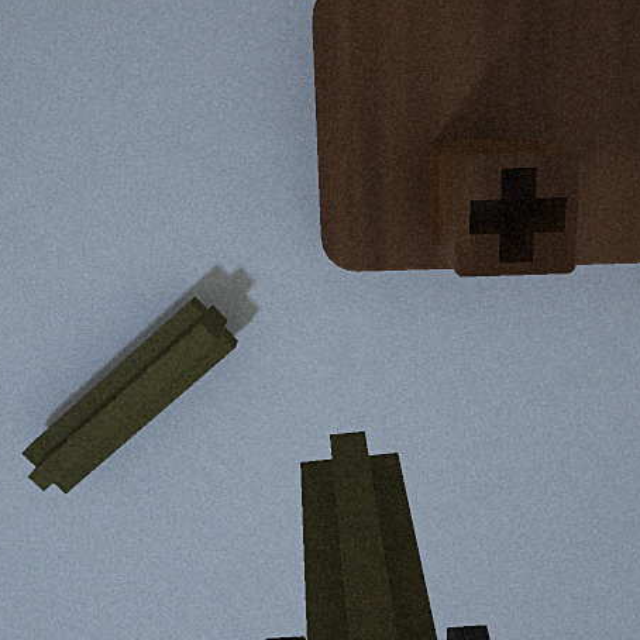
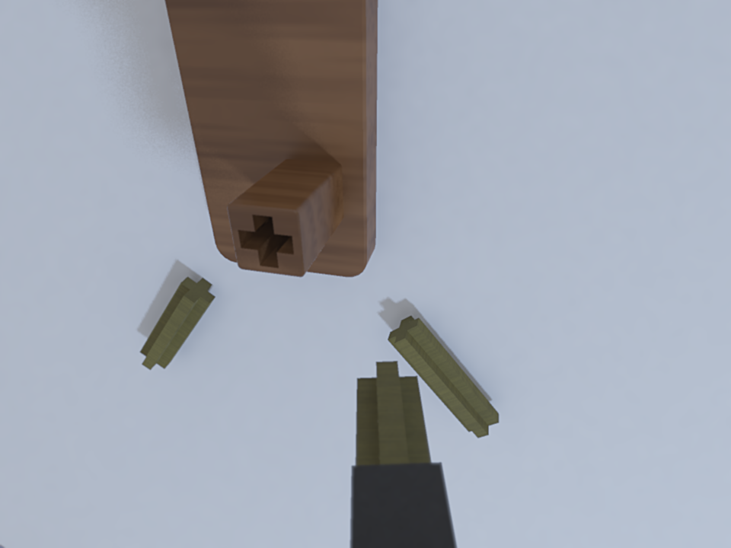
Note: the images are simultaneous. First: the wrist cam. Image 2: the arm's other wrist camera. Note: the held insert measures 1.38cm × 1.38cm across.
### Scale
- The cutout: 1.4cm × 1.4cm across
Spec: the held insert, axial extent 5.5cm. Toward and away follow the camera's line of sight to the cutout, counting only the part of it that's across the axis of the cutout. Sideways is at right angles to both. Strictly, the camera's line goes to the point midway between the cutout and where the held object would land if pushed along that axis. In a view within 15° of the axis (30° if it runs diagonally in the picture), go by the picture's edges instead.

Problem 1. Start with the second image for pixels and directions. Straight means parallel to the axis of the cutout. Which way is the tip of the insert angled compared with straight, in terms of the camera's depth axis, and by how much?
Away from the camera, 10°
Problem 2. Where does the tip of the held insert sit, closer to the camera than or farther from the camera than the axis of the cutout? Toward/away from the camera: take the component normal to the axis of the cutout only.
Farther
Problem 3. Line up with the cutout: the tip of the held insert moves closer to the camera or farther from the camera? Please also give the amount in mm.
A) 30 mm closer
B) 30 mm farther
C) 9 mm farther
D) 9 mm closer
D
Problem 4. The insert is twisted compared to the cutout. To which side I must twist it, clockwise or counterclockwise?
Clockwise
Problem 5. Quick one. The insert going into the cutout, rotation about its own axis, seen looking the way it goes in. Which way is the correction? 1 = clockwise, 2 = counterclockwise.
1
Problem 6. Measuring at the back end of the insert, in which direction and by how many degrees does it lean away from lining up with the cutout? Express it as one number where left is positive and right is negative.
-11°
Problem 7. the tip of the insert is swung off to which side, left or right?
left
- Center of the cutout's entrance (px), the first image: [517, 216]
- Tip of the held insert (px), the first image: [350, 470]
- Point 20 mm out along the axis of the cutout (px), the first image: [555, 242]
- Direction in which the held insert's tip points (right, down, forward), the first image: [-0.06, -0.50, 0.86]
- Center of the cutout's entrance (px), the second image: [265, 242]
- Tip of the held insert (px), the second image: [387, 385]
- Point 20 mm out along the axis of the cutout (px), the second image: [224, 286]
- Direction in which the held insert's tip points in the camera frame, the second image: [-0.01, -0.46, 0.89]
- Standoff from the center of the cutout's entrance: 14 mm
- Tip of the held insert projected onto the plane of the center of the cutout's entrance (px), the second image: [398, 345]
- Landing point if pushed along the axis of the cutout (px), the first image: [349, 426]
